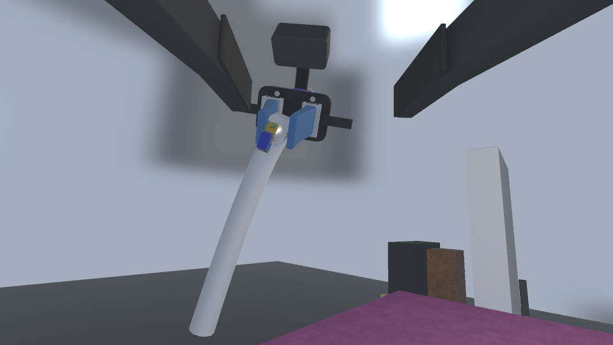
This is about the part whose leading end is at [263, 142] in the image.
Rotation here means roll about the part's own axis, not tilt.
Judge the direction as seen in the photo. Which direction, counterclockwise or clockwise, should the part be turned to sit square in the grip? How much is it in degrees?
counterclockwise, 14°
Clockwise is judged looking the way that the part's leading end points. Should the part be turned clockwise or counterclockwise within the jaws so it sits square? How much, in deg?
clockwise, 14°
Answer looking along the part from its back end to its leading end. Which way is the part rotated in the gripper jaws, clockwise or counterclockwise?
counterclockwise
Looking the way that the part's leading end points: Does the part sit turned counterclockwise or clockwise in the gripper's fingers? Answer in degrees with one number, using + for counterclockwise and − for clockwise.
14
